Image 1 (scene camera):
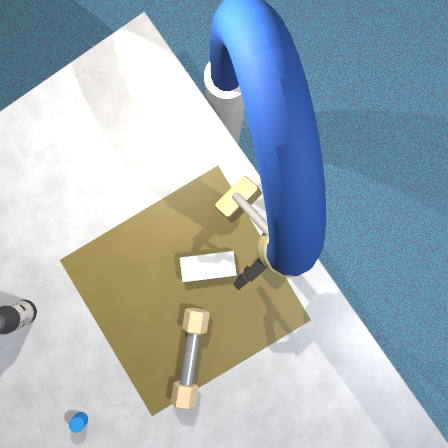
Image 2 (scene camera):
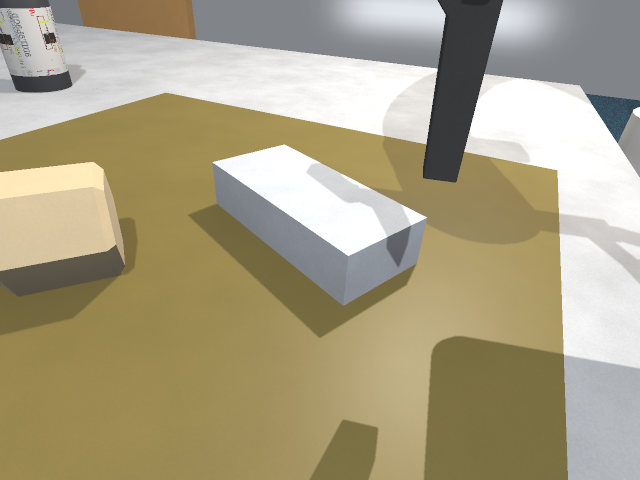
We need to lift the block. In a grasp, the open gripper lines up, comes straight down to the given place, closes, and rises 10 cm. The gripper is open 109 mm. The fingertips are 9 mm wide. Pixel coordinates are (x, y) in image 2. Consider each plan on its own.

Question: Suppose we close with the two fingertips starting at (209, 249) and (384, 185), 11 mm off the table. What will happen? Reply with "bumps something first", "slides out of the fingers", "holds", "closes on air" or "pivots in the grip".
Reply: holds

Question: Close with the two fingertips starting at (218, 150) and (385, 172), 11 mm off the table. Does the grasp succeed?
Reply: No

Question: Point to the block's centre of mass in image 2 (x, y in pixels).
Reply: (308, 209)

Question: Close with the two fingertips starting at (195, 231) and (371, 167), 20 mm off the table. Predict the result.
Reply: It's held firmly, and lifts cleanly.

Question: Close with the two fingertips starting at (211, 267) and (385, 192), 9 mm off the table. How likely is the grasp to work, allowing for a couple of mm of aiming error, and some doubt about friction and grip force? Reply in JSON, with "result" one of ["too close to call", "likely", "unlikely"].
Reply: {"result": "likely"}

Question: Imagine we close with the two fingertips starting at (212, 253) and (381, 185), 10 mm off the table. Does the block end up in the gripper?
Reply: Yes.

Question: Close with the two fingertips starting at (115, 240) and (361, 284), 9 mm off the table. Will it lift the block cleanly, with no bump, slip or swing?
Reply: No.

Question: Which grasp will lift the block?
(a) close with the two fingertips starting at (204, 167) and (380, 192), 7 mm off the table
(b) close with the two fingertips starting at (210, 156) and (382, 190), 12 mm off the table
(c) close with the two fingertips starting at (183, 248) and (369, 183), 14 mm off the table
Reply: (c)

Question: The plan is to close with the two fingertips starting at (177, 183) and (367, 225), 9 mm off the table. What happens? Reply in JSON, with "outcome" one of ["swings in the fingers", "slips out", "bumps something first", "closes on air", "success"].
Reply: {"outcome": "bumps something first"}

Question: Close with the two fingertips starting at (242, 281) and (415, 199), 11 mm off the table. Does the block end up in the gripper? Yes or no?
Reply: Yes
